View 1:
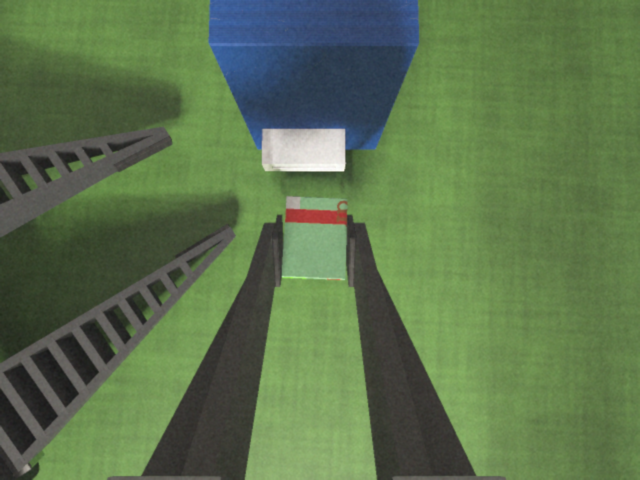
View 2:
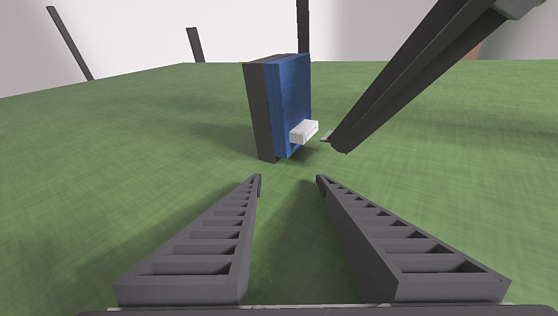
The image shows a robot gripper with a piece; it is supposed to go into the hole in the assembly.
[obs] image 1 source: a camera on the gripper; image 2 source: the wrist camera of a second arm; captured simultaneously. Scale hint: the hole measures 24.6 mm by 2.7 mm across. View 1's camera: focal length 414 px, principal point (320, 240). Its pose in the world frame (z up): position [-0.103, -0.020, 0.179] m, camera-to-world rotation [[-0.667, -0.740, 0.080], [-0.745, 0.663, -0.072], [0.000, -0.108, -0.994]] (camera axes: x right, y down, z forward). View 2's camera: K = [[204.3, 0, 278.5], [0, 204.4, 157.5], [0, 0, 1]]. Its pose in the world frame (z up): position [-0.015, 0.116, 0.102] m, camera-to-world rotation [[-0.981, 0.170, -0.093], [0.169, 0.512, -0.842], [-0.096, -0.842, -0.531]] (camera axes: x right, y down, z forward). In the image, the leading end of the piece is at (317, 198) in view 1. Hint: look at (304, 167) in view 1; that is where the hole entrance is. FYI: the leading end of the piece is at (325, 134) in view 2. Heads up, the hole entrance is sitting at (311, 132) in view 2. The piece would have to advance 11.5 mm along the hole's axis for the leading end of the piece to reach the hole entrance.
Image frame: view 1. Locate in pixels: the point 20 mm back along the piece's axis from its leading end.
(314, 247)

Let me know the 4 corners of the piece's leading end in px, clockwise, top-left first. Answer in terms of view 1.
(286, 196), (347, 198), (347, 200), (287, 197)

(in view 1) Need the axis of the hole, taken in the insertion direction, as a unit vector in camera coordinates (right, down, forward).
[0.00, -0.99, 0.11]

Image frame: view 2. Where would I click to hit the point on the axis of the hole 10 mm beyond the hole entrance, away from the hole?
(321, 134)

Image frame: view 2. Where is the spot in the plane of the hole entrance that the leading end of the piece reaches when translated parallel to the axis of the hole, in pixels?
(313, 132)

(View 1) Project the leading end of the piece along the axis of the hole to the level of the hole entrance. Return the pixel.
(317, 169)

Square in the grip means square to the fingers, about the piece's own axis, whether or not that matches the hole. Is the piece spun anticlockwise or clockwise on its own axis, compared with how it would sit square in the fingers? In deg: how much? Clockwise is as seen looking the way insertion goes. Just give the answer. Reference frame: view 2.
0°

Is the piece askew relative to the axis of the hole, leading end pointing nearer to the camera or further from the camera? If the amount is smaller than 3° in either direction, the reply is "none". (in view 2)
Further

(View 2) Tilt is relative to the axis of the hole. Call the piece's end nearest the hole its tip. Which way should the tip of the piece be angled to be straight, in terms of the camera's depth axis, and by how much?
Toward the camera, 5°

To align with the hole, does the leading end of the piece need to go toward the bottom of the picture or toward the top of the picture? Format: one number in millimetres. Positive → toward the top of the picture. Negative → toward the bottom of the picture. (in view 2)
0.2

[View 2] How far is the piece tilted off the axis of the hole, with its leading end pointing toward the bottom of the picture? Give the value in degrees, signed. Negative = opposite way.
5

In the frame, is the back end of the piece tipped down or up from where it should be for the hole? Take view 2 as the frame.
up

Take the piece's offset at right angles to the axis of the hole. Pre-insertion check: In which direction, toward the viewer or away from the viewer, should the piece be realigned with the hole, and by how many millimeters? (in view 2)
Toward the viewer, 5.9 mm

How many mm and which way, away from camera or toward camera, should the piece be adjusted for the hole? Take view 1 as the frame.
2.8 mm toward the camera.

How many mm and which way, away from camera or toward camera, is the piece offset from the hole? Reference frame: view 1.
2.8 mm away from the camera.
